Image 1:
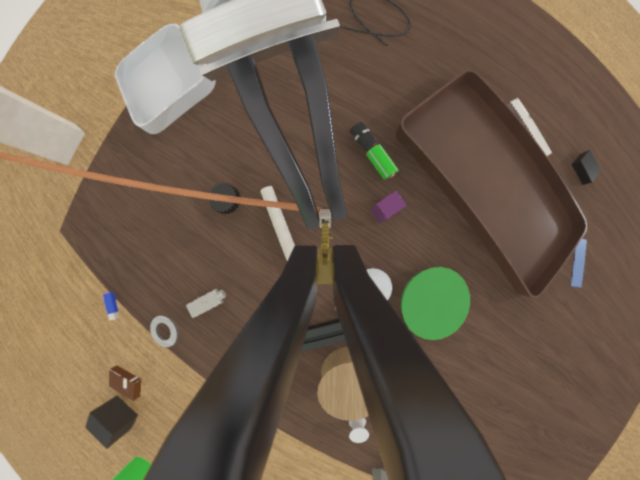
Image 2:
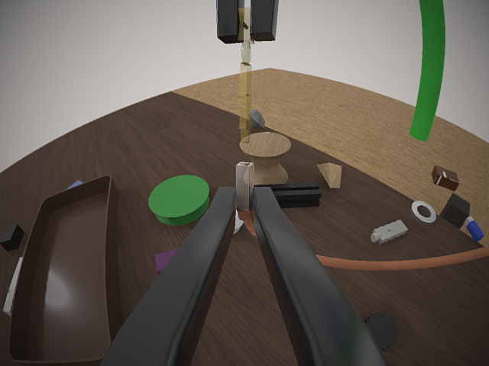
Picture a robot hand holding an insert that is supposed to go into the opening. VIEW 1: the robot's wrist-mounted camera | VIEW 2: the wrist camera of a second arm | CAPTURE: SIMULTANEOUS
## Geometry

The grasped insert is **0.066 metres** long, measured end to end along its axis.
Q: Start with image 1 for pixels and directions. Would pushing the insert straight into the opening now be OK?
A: Yes. It's lined up and straight, so guide it straight in.
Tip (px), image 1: x=325, y=227
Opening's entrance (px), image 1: x=325, y=222
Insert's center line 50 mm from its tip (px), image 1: x=325, y=258
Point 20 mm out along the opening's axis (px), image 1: x=325, y=231
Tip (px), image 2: x=245, y=142
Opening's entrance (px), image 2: x=244, y=163
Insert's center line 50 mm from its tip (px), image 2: x=246, y=40
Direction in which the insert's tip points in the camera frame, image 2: [-0.01, 0.94, 0.33]
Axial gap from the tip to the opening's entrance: 11 mm
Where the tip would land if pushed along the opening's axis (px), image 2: x=244, y=163
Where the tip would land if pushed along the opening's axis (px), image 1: x=325, y=222
